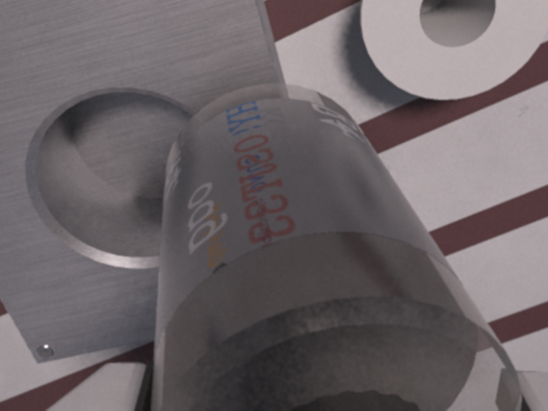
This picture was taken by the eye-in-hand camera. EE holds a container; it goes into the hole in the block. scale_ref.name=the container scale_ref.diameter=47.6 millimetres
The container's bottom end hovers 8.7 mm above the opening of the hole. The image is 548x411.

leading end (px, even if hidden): (268, 175)
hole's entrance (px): (130, 184)
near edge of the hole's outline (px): (140, 96)
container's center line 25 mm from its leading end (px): (285, 240)
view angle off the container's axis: 31 degrees
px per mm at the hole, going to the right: 4.0
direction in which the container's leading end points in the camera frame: [-0.11, -0.40, 0.91]
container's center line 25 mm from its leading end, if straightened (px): (271, 240)
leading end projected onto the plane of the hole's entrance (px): (266, 157)
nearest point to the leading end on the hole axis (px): (123, 203)
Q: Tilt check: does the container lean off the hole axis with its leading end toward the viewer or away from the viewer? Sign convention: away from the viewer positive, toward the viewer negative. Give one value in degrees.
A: 1
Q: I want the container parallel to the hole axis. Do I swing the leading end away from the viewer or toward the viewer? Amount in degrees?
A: 1 degree toward
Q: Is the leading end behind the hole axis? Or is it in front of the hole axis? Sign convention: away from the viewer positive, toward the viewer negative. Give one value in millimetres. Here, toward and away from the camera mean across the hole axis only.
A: -13.5
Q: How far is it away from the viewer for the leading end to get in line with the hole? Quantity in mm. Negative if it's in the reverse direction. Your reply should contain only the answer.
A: 13.5
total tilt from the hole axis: 6 degrees
